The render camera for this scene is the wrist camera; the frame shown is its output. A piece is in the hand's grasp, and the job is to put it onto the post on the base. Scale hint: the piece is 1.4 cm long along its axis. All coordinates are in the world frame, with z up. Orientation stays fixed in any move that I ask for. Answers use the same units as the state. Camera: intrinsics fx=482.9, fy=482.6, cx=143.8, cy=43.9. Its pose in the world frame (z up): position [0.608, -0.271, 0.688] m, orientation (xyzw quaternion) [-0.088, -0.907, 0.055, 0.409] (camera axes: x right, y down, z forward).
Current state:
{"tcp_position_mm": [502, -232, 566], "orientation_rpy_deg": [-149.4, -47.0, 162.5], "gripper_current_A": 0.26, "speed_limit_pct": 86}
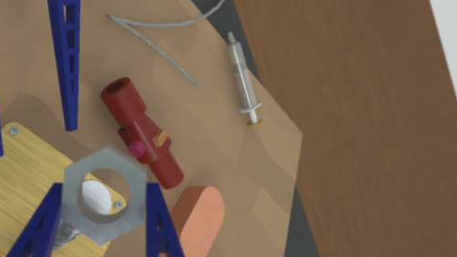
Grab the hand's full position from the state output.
[502, -232, 566]
